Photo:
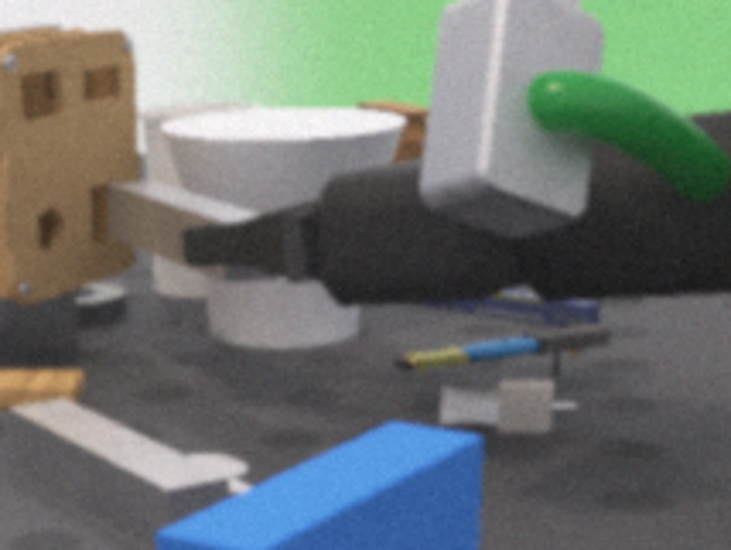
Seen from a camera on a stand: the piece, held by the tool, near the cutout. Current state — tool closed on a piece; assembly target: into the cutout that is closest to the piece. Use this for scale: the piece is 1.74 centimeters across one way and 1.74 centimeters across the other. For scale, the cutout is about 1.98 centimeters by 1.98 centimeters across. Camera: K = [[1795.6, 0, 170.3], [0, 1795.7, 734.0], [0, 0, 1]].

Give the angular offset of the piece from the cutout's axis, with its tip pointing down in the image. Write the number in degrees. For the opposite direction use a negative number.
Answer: -6
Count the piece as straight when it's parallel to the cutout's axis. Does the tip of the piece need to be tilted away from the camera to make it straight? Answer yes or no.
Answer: no
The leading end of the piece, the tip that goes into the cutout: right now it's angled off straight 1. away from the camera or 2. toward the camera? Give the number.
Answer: 1
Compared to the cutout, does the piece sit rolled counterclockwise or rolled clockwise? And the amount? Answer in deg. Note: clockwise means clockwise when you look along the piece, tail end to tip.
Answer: Can't tell exactly from this view: probably between 27° clockwise and 2° counterclockwise. I'd look again from closer, or from another side.
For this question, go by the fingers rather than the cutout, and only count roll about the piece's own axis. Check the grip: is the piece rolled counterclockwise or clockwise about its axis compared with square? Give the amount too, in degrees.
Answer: Unclear from this view: probably between 11° clockwise and 19° counterclockwise. I'd look again from closer, or from another side.
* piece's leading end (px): [131, 209]
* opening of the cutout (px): [108, 213]
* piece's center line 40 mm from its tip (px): [180, 226]
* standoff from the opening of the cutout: 9.9 mm
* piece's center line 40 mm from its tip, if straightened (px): [233, 215]
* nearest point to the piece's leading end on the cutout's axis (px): [132, 214]
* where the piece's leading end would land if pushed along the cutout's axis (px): [107, 207]
